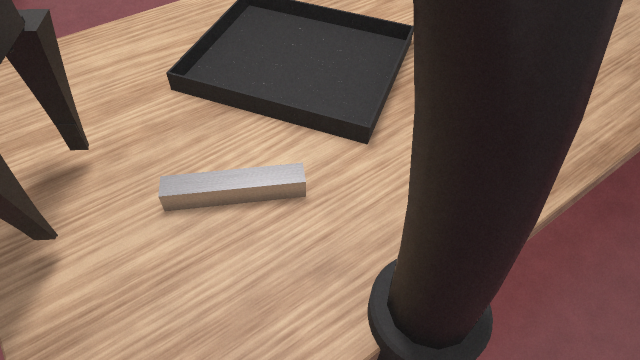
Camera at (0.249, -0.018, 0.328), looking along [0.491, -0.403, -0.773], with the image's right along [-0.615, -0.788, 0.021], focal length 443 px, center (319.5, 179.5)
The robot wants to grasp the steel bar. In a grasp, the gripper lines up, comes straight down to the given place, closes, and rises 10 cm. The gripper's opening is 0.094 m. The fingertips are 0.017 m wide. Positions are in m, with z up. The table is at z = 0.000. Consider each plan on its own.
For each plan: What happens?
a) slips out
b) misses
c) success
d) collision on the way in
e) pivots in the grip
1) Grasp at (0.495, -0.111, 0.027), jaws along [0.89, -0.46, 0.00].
b
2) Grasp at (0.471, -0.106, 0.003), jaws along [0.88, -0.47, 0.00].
c
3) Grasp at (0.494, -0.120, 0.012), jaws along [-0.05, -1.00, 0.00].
d
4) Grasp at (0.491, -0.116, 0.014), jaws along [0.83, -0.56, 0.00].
c
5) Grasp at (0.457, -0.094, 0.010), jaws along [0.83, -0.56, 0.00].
d
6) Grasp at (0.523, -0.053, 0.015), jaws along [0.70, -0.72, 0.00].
a
